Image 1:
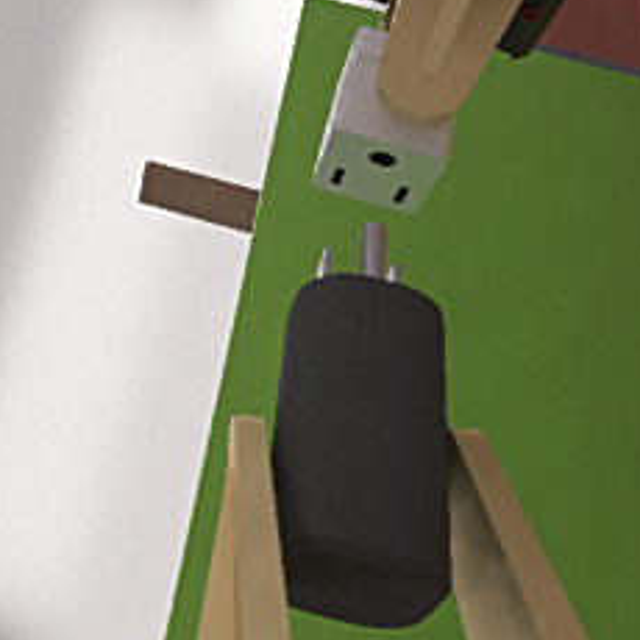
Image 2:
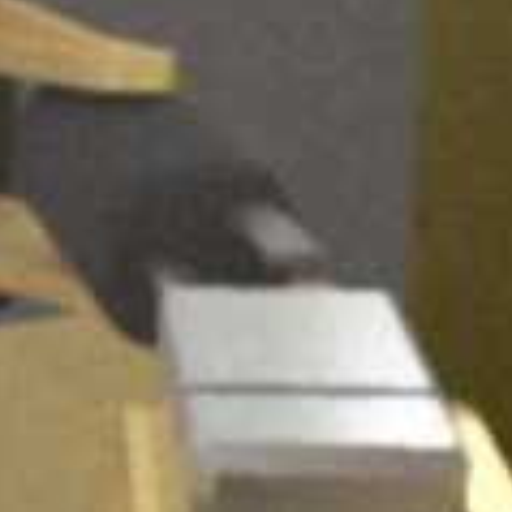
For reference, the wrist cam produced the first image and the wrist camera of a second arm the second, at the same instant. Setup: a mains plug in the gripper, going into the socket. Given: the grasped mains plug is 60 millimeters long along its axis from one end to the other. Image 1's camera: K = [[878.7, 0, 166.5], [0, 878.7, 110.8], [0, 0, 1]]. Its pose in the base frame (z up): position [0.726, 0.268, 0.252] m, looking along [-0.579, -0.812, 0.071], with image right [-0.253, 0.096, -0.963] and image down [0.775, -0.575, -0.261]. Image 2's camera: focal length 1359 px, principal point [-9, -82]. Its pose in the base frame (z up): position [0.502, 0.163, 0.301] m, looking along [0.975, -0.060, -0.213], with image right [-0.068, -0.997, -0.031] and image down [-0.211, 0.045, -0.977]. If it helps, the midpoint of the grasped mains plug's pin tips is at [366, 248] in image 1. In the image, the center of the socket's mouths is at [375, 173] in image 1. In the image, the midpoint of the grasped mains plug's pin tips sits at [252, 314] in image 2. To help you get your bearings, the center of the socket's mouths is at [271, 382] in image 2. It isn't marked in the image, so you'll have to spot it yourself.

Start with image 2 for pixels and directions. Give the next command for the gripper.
Tilt the mains plug's back end 16° to the right, pivoting on its tip. Move the mains plug 2 mm nearer to the camera. Then slide it straight in.
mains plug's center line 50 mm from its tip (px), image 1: [352, 520]
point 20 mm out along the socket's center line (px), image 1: [354, 266]
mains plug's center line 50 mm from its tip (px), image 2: [112, 165]
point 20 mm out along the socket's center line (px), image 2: [240, 282]
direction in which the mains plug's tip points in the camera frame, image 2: [0.24, 0.17, -0.96]
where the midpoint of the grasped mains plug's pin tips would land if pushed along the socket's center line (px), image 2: [278, 394]
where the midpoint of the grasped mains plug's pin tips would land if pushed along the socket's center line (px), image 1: [381, 177]
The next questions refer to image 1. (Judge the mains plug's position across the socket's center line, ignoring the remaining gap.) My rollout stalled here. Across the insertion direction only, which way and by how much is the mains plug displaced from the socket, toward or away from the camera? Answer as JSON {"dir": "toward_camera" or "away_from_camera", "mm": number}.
{"dir": "away_from_camera", "mm": 1}
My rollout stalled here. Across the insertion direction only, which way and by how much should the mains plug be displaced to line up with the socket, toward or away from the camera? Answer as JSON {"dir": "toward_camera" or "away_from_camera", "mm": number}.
{"dir": "toward_camera", "mm": 1}
